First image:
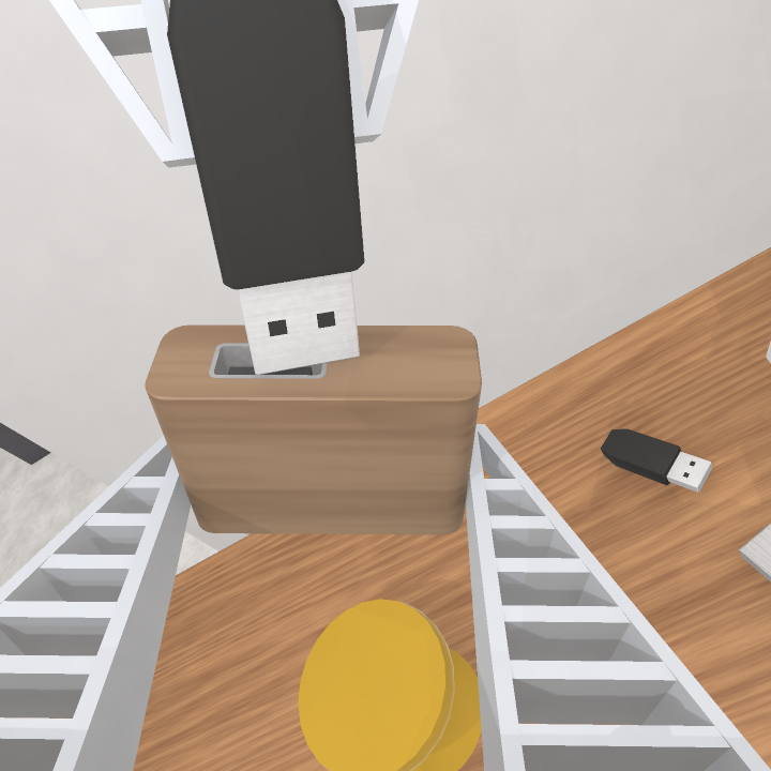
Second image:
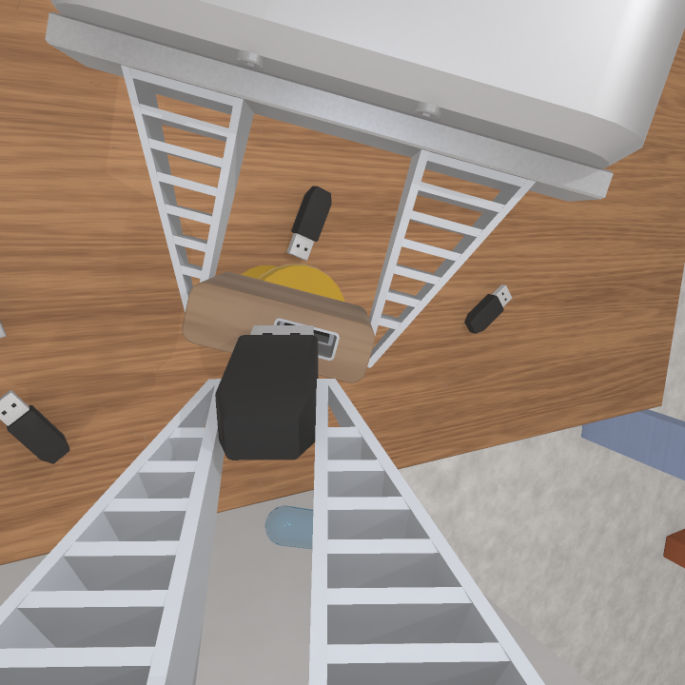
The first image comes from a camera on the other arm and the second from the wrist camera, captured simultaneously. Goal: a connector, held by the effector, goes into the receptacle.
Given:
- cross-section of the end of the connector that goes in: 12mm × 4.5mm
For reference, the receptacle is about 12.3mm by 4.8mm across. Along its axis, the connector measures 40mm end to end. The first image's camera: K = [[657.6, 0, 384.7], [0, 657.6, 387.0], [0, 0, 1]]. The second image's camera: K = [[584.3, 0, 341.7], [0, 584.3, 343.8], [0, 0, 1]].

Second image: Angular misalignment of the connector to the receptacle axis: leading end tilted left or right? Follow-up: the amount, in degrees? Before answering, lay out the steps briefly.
Leading end at [283, 335]
30 mm back along its center line: [269, 403]
If it were straight, that would be at [266, 372]
The difference has a component of 1.2 px right
At about 6.63 px/mm, that's 1.2 / 6.63 = 0.2 mm
Its back end leans asin(0.2 / 30) = 0° that way
So: 0°
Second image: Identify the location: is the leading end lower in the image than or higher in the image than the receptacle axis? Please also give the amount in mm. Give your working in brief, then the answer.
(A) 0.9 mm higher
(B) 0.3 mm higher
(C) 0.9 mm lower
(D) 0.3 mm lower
Leading end at [283, 335], receptacle at [304, 339]
Gap along the axis ≈ 0.5 mm
Pushed straight in, it lands at [284, 334]
Its miss has a component of 4.6 px up in the image
Scale that way ≈ 4.88 px/mm
Offset = 4.6 / 4.88 = 0.9 mm
So: A
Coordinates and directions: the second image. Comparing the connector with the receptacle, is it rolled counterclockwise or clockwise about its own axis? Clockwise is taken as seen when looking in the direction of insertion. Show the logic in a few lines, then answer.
Across its leading end, its midline runs from [253, 335] to [313, 335]
Matched to the receptacle, that would run from [254, 328] to [312, 342]
So it's rolled about 15° counterclockwise
So: Counterclockwise
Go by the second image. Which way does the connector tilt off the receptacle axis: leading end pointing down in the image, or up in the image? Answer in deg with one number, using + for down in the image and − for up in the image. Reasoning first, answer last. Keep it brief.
Leading end at [283, 335]
30 mm back along its center line: [269, 403]
If it were straight, that would be at [266, 372]
The difference has a component of 32.5 px down in the image
At about 6.39 px/mm, that's 32.5 / 6.39 = 5.1 mm
Its back end leans asin(5.1 / 30) = 10° that way, so its leading end points up in the image
So: -10
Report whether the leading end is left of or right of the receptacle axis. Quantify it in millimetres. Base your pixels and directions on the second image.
Left, 4.1 mm
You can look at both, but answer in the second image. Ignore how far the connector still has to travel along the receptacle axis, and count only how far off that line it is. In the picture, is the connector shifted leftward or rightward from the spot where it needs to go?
It's shifted leftward.
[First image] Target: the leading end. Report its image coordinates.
[305, 356]
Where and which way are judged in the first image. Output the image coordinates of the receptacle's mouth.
[269, 360]
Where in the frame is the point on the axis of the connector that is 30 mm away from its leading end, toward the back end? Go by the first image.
[262, 76]
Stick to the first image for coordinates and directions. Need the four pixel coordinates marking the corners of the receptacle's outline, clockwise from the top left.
[221, 346], [324, 346], [321, 375], [213, 375]
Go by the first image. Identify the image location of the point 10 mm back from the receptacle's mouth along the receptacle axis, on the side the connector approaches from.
[257, 291]
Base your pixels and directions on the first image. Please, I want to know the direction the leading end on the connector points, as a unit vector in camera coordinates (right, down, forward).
[0.06, 0.80, 0.60]
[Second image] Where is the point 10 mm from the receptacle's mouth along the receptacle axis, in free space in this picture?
[301, 349]
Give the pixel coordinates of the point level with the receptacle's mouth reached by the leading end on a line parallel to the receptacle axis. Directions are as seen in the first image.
[306, 359]
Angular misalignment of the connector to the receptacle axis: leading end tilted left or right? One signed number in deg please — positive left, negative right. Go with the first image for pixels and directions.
-1
